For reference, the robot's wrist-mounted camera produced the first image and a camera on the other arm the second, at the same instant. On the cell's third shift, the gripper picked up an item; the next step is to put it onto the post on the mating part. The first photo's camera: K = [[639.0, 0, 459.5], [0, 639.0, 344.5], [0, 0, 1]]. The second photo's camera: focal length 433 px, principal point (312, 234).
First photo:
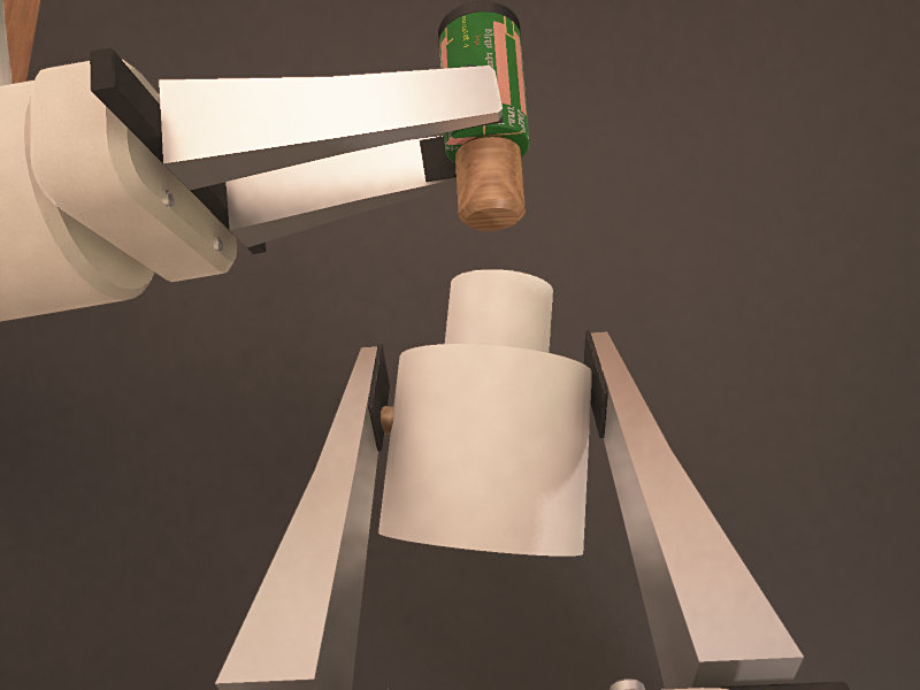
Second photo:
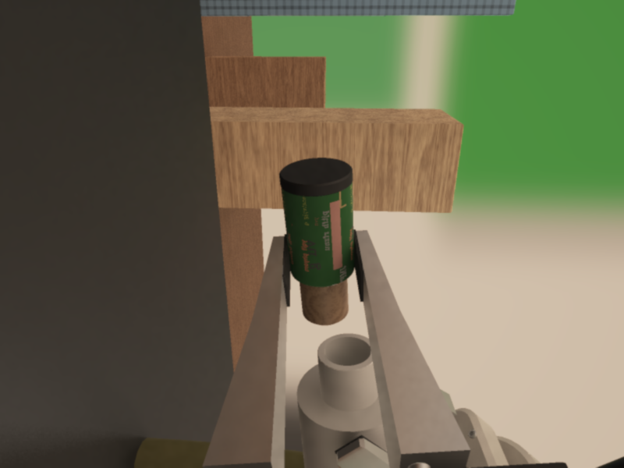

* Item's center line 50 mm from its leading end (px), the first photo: (486, 466)
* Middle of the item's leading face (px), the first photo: (501, 287)
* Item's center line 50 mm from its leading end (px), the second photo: (351, 431)
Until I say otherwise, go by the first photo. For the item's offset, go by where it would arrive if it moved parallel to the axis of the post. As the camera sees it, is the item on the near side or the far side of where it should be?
the near side
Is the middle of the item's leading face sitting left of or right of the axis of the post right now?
Right
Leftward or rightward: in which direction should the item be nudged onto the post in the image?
Leftward
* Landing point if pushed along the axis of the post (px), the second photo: (345, 310)
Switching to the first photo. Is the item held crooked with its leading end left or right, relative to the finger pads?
Right
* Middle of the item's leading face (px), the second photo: (347, 350)
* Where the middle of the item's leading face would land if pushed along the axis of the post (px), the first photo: (495, 206)
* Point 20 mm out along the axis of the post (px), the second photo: (327, 346)
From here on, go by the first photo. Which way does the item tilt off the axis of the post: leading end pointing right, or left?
Right
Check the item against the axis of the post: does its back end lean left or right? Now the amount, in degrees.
Left, 9 deg
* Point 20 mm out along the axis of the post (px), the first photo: (496, 282)
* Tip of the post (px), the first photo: (492, 219)
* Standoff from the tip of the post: 24.8 mm
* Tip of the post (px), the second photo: (325, 313)
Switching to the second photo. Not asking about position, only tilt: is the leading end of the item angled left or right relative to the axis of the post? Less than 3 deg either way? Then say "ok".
ok
